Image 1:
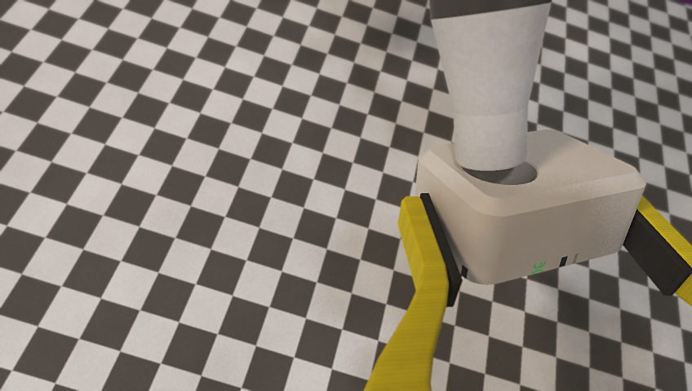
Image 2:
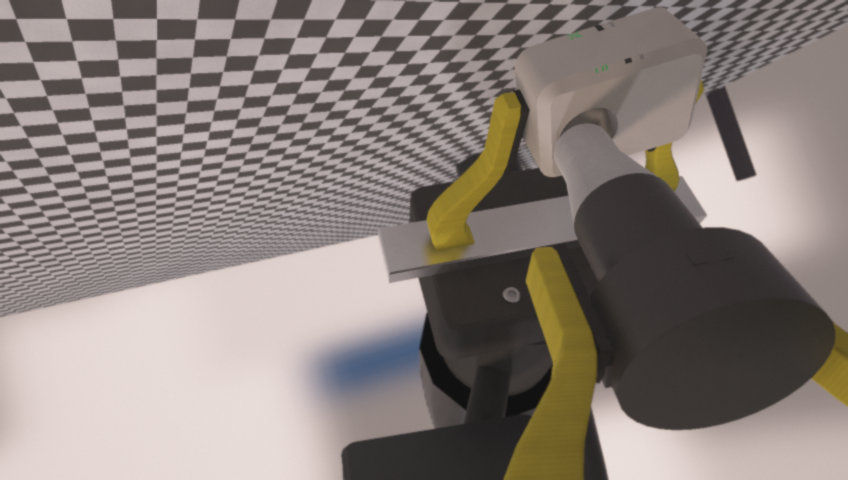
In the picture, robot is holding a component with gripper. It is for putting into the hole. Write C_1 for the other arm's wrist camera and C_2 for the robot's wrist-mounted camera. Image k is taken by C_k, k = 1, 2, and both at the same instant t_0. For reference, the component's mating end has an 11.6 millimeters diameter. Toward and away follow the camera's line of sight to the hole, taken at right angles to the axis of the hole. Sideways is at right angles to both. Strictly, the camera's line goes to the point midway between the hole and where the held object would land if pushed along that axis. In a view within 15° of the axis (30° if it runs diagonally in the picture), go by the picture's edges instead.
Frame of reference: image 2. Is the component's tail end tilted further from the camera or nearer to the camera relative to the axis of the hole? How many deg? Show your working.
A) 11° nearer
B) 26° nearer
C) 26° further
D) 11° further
If it were straight, the component would be seen about 47° from end-on
It's seen about 36° from end-on
Its tail end leans 47 - 36 = 11° nearer to the camera, so its leading end points further from the camera
So: A
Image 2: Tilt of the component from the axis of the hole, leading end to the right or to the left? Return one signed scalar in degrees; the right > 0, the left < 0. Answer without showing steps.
0
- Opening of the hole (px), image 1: (499, 167)
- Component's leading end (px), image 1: (490, 159)
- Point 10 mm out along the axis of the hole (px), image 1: (509, 113)
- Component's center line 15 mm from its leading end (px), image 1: (489, 70)
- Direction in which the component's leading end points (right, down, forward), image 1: [0.14, 0.92, 0.37]
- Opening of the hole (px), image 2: (588, 134)
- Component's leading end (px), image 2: (580, 147)
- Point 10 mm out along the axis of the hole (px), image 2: (609, 164)
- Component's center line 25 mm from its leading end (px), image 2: (626, 219)
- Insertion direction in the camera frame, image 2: [-0.20, -0.72, 0.66]
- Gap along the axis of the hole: 2.2 mm
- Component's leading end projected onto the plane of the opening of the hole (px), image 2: (576, 141)
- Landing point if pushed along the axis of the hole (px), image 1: (488, 171)
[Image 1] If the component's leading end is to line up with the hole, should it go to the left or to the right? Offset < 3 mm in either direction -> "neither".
neither
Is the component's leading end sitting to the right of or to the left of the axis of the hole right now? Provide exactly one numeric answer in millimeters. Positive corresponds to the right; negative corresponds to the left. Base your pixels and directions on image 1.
-1.7
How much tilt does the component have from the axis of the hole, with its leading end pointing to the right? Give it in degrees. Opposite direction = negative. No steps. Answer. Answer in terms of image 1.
10
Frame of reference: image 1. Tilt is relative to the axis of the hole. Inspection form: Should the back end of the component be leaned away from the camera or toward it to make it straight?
The back end should be leaned 4° toward the camera.
